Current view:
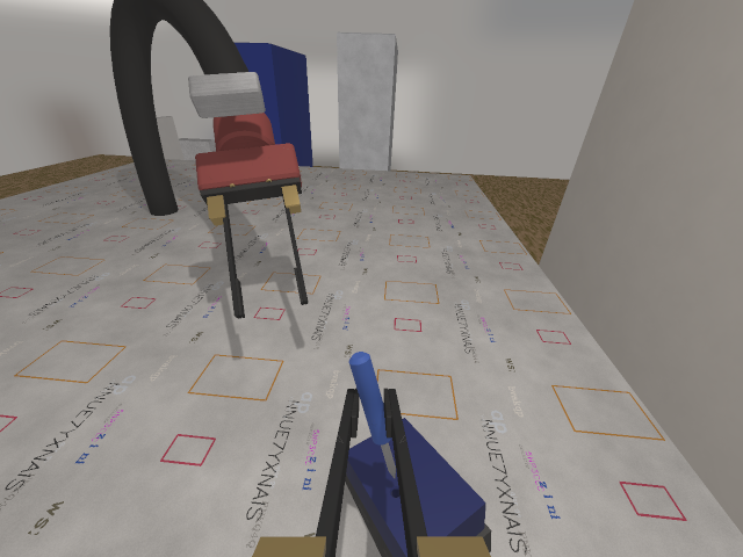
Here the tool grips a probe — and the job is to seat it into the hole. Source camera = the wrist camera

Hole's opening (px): (395, 492)
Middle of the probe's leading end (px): (394, 478)
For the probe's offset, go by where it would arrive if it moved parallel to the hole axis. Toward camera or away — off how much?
3.0 mm away from the camera.
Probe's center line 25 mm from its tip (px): (384, 442)
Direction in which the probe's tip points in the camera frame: [0.25, 0.93, 0.26]
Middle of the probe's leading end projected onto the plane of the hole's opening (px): (395, 486)
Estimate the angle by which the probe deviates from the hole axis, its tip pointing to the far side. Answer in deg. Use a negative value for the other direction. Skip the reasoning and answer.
-5
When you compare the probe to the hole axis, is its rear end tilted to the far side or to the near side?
Far side
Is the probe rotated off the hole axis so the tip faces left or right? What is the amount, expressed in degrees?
9° right
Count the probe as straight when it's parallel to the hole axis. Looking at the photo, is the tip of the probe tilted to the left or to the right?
To the right.
